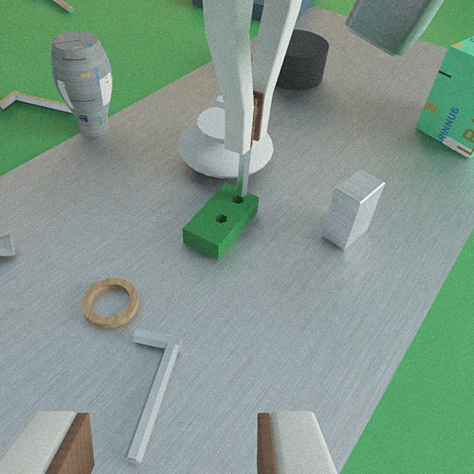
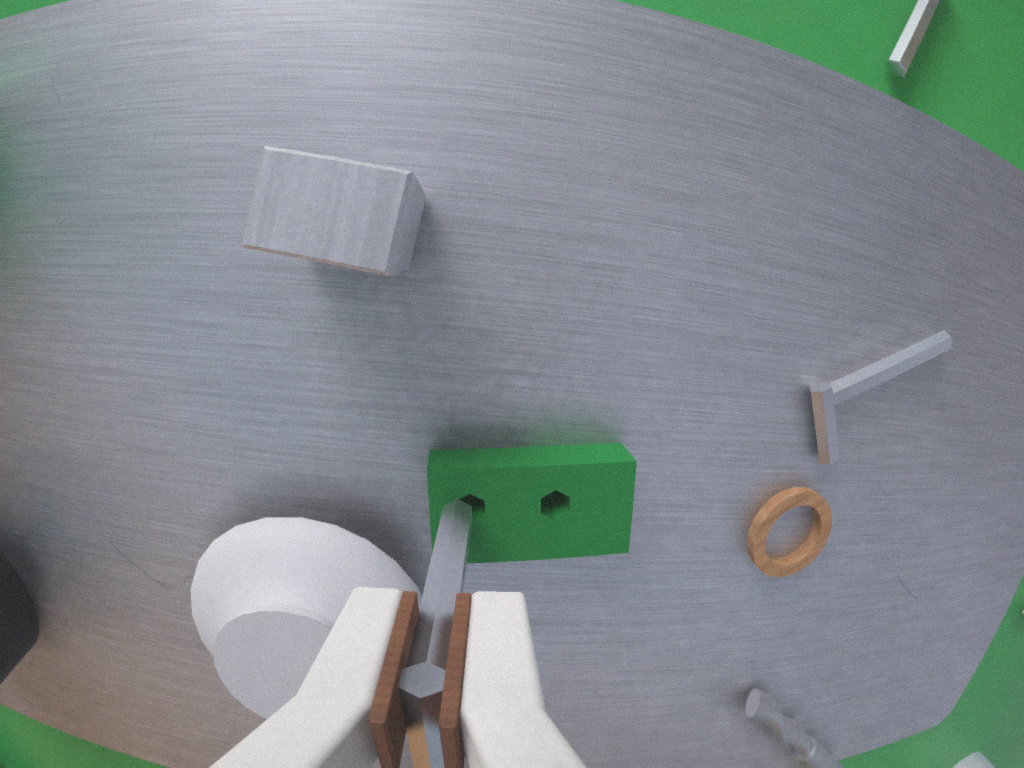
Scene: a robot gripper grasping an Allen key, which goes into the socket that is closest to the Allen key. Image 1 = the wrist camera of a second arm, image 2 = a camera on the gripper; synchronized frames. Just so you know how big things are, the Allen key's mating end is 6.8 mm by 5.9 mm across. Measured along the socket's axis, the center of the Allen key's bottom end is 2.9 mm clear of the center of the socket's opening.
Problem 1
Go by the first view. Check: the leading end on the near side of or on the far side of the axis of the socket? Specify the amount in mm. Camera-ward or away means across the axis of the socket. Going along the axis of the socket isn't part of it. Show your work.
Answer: The first view: leading end at (241, 194), socket at (237, 199)
The second view: leading end at (458, 512), socket at (470, 509)
Let g be the gap along the axis, d the offset away from the first view's camera, and s the offset to the right in the first view
s ≈ 1.8 mm
In the first view it looks 3.4 mm out along the axis: 0.73 g + 0.68 d = 3.4
In the second view it looks -2.5 mm across the axis (right is positive): -0.9 d - 0.43 s = -2.5
Solving: g = 2.9 mm, d = 1.9 mm
Final answer: far side, 1.9 mm
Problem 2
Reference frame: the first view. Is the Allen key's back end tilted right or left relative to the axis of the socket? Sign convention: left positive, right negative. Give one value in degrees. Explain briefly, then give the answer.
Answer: Leading end at (241, 194)
20 mm back along its center line: (244, 164)
If it were straight, that would be at (243, 166)
The difference has a component of 0.5 px right
At about 1.83 px/mm, that's 0.5 / 1.83 = 0.3 mm
Its back end leans asin(0.3 / 20) = 1° that way, so its leading end points left
Final answer: -1
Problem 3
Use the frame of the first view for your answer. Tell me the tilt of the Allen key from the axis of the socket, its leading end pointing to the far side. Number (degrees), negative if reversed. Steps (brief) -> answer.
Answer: If it were straight, the Allen key would be seen about 48° from end-on
It's seen about 54° from end-on
Its back end leans 54 - 48 = 6° to the far side, so its leading end points to the near side
Final answer: -6
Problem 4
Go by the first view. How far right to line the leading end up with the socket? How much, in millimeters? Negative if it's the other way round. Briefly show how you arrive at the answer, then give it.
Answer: Leading end at (241, 194), socket at (237, 199)
Gap along the axis ≈ 2.9 mm
Pushed straight in, it lands at (241, 197)
Its miss has a component of 3.1 px right
Scale that way ≈ 1.72 px/mm
Offset = 3.1 / 1.72 = 1.8 mm
Final answer: -1.8
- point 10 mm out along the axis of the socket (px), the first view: (238, 186)
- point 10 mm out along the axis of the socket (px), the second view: (471, 531)
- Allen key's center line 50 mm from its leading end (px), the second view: (426, 690)
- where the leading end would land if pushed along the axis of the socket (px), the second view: (458, 506)
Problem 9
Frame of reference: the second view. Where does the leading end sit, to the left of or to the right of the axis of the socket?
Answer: left
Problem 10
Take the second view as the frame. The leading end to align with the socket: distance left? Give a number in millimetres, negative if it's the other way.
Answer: -2.5
